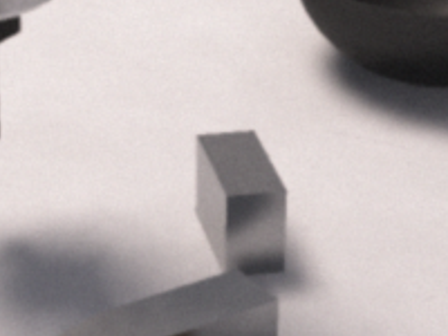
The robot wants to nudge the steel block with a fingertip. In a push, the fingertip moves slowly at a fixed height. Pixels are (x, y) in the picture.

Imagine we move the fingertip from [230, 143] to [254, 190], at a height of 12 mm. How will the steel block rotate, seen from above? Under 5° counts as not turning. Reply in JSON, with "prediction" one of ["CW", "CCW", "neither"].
{"prediction": "CW"}
